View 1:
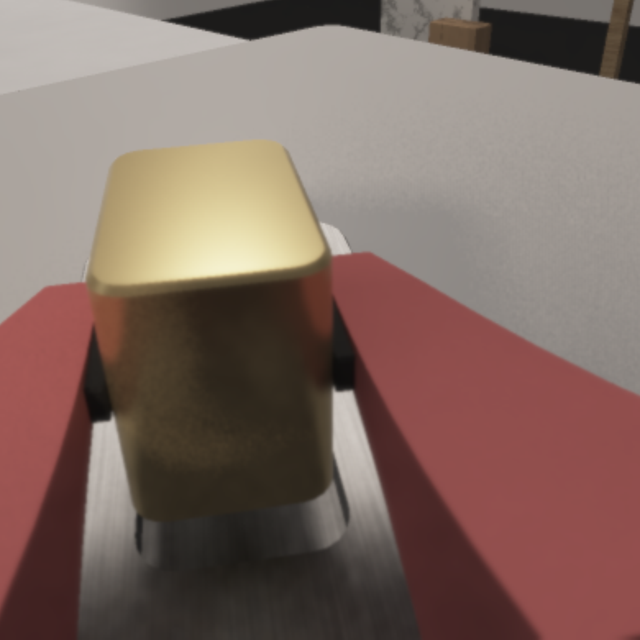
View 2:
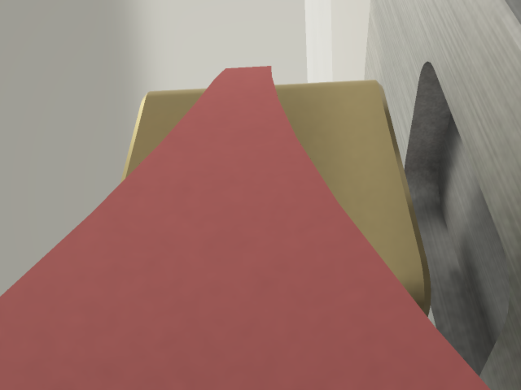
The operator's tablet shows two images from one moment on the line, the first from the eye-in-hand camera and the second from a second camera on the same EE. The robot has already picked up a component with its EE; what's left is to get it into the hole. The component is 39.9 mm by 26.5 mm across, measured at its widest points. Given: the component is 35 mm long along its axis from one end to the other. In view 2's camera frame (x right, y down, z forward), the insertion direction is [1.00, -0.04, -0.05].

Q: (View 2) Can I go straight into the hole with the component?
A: Yes. It's lined up and straight, so slide it straight in.
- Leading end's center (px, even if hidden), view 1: (225,406)
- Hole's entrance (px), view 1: (234,437)
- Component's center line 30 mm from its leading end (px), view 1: (207,232)
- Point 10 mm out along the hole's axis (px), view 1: (229,388)
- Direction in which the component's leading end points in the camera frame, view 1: [0.05, 0.88, 0.47]
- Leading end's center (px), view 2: (391,227)
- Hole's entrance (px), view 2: (440,221)
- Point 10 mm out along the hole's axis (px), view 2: (367,224)
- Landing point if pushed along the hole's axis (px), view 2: (439,225)
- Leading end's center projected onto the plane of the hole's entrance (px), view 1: (228,438)
